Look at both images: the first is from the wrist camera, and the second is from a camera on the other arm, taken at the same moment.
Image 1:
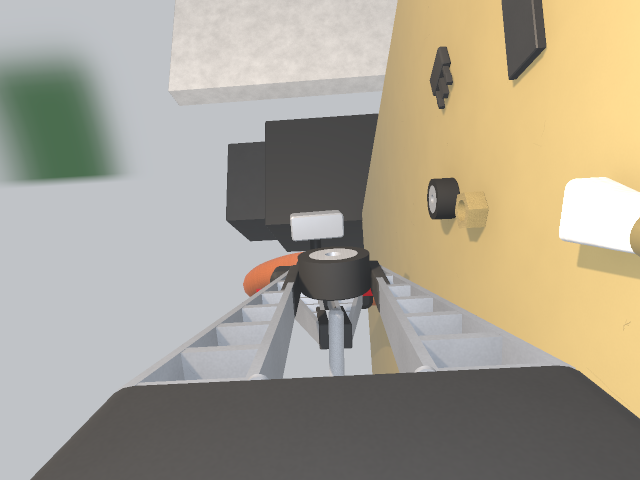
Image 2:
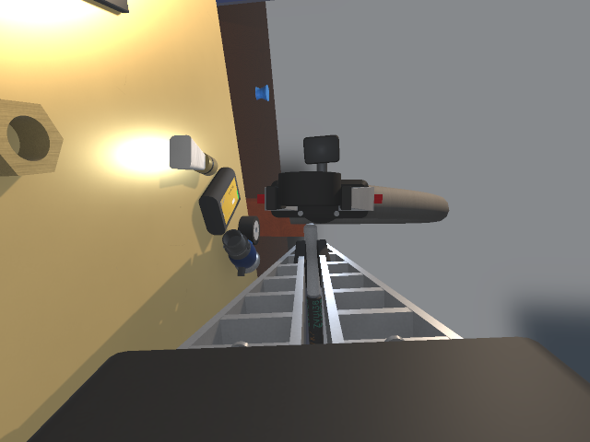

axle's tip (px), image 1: (336, 309)
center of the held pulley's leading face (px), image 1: (335, 288)
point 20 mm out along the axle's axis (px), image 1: (335, 271)
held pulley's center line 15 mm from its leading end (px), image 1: (333, 260)
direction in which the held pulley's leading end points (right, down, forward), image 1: [0.07, 0.98, 0.19]
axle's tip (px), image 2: (310, 224)
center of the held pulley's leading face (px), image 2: (309, 205)
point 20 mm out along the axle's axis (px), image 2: (308, 190)
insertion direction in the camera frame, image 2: [0.06, 0.99, 0.16]
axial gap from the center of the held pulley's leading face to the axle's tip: 11.2 mm
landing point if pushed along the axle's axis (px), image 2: (310, 224)
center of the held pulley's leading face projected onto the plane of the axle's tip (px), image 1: (335, 309)
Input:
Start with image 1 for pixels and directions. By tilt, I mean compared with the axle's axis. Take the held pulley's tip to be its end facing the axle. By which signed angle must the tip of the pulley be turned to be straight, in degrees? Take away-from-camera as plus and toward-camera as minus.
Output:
-6°
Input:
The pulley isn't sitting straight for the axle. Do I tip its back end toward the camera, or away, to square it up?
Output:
Away
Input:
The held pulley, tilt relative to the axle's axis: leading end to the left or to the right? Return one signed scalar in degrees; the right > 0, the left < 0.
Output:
3
